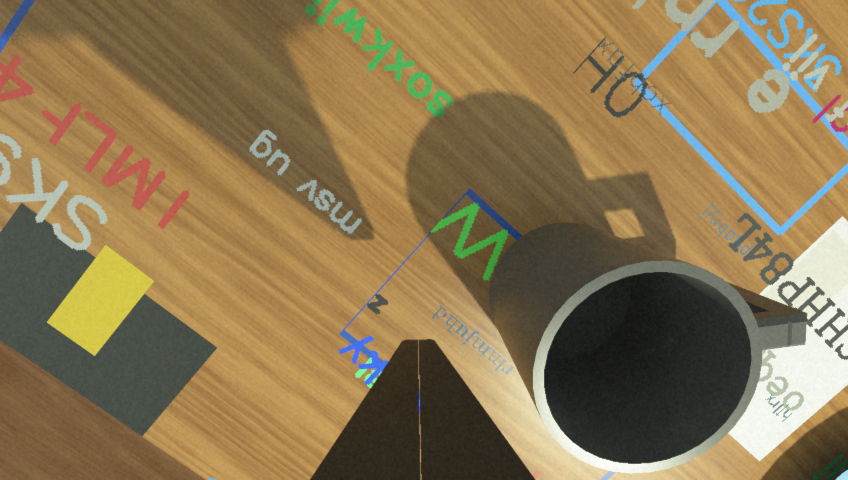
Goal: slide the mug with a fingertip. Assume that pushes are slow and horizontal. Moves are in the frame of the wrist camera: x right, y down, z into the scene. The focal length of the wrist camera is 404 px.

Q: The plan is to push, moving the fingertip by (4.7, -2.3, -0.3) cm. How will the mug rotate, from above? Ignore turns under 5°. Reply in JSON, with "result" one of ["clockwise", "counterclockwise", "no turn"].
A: {"result": "clockwise"}
